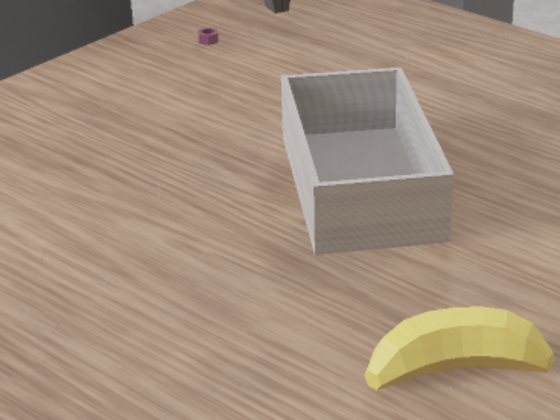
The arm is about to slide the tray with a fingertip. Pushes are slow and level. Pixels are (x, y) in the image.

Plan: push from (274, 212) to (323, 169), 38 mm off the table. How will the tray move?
It slides, and turns counterclockwise by about 10° (seen from above).
